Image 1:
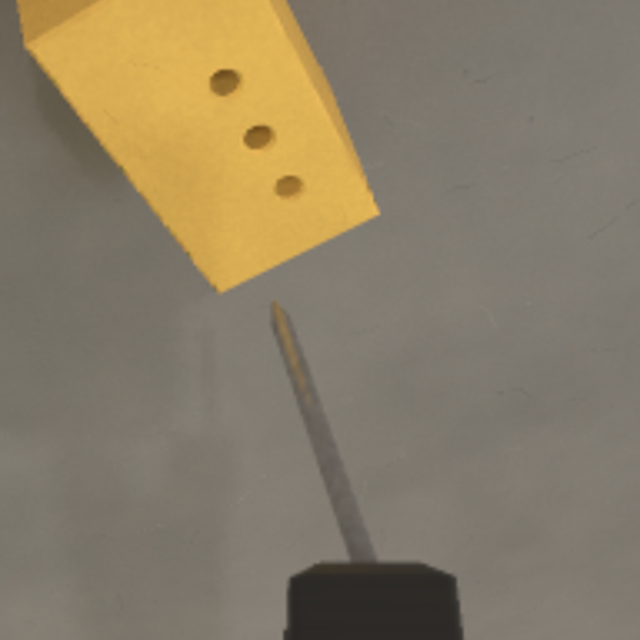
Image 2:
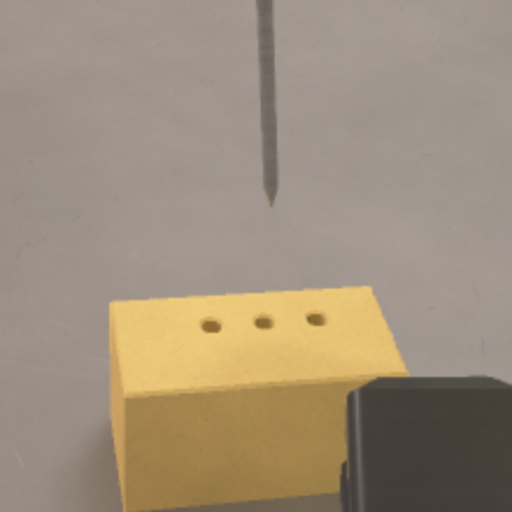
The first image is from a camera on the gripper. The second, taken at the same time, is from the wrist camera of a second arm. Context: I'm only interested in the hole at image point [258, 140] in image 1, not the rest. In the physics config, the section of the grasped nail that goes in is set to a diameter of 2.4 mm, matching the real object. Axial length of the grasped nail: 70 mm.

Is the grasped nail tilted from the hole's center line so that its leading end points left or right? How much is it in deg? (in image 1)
2° left
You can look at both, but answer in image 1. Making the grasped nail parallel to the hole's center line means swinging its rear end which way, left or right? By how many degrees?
2° left
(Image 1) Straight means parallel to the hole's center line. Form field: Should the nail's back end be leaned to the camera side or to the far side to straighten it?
The back end should be leaned 6° to the far side.
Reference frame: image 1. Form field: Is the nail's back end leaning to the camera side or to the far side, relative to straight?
The back end leans 6° to the camera side.
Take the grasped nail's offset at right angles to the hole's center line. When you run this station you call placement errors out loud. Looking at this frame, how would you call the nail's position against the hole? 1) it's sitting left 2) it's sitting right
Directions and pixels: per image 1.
1
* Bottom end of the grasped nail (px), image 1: [274, 301]
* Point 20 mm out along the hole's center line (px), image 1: [294, 252]
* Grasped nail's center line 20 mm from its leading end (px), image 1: [318, 428]
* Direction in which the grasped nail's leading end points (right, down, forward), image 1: [-0.19, -0.76, 0.62]
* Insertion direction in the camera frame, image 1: [-0.19, -0.83, 0.53]
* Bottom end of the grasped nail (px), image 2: [271, 206]
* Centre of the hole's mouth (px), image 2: [264, 321]
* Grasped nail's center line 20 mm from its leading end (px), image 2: [267, 93]
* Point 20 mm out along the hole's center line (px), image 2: [274, 229]
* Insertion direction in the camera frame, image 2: [-0.07, 0.78, 0.62]
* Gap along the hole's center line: 27.0 mm
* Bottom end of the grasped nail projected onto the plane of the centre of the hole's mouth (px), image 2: [259, 334]
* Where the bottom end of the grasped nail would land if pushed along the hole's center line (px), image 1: [227, 144]
